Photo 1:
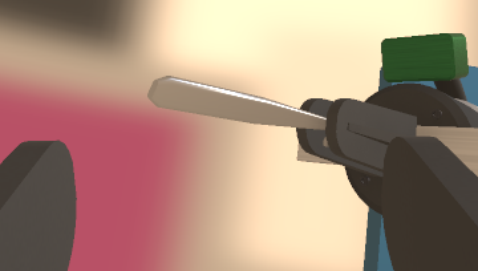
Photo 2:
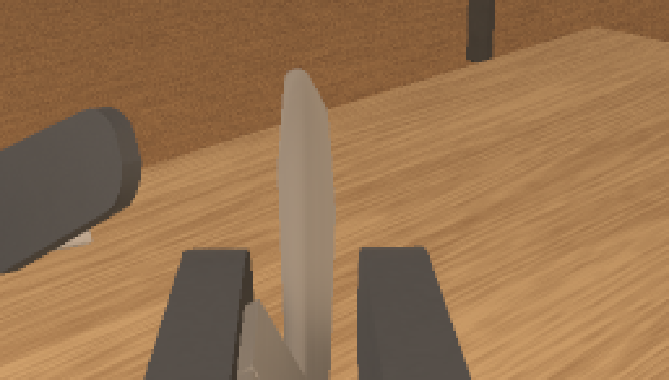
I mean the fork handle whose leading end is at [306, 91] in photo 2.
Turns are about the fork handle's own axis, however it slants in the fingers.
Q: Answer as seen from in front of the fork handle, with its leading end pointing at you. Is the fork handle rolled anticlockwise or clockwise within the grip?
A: Clockwise
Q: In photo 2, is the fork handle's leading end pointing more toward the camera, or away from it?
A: Away
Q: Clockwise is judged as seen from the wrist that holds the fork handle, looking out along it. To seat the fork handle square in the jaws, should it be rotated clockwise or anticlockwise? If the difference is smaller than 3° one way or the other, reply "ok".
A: Clockwise
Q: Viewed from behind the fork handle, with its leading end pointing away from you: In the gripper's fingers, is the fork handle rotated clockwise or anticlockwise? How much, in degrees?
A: 28° anticlockwise
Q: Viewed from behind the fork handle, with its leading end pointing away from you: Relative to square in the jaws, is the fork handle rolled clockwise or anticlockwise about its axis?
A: Anticlockwise
